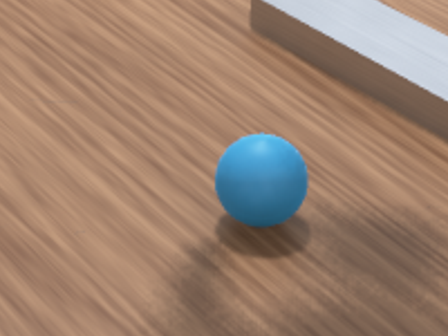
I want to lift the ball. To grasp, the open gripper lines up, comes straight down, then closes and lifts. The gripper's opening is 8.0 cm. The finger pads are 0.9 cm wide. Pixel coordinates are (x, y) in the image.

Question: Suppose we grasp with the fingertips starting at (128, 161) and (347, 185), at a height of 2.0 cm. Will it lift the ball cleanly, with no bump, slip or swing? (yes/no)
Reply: yes
